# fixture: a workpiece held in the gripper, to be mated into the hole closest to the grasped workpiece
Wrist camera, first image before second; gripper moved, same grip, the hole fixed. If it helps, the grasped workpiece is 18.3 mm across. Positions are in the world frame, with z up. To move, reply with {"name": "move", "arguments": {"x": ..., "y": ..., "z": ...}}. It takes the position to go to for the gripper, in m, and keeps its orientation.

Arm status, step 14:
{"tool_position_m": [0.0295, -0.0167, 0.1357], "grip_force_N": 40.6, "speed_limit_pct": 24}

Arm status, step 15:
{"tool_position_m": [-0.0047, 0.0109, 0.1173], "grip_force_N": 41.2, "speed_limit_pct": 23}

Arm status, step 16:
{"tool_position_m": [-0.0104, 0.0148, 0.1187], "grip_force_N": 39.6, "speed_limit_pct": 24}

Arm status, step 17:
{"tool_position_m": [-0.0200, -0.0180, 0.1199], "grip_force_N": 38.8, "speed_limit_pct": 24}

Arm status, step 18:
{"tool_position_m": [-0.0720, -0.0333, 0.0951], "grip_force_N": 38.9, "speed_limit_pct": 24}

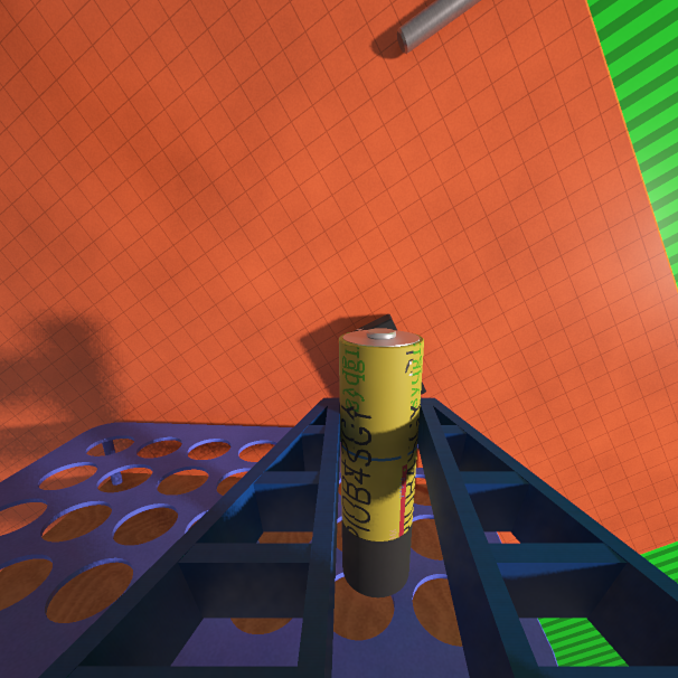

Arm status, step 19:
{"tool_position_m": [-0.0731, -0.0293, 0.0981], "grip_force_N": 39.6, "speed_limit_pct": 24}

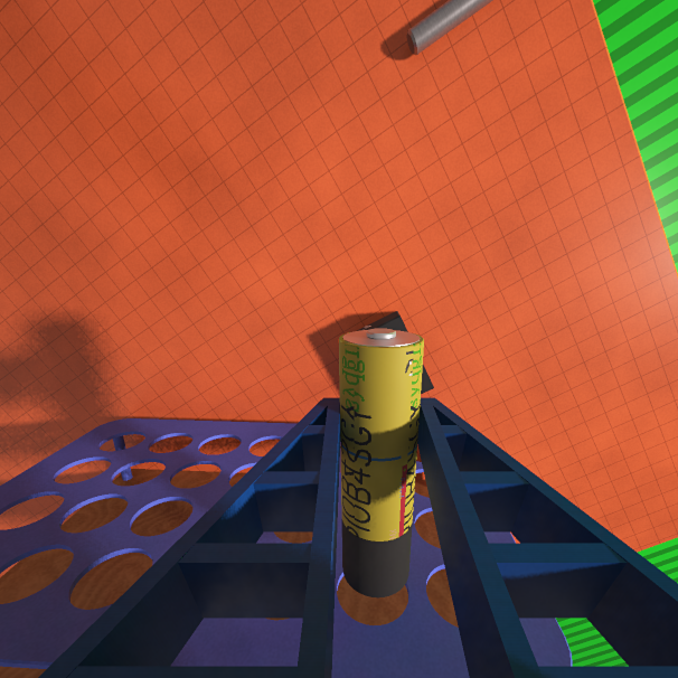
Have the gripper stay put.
{"name": "move", "arguments": {"x": -0.0731, "y": -0.0293, "z": 0.0981}}
